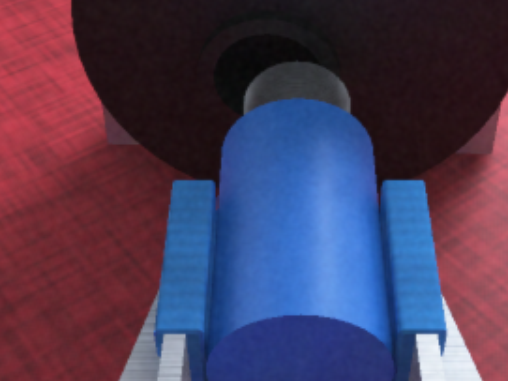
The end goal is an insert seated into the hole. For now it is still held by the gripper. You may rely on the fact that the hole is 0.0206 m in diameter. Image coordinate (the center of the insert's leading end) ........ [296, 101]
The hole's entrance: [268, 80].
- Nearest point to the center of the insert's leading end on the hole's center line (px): [267, 92]
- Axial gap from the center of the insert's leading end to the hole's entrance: 3.9 mm
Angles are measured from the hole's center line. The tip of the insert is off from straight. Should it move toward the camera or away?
away
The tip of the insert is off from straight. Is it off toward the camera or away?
toward
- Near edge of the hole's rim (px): [271, 34]
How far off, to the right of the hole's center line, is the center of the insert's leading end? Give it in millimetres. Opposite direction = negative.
5.5
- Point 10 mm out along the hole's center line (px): [265, 113]
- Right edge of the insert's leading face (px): [346, 103]
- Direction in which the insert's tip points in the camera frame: [0.00, -0.67, 0.74]
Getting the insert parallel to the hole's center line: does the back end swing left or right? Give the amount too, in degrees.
2.4 deg left
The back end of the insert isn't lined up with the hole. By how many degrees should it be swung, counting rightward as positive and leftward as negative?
-2.4°
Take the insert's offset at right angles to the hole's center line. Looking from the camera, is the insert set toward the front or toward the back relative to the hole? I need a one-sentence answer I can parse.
It is set toward the back.
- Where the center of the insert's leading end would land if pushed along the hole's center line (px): [297, 88]
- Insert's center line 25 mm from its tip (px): [297, 198]
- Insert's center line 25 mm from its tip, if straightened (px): [292, 194]
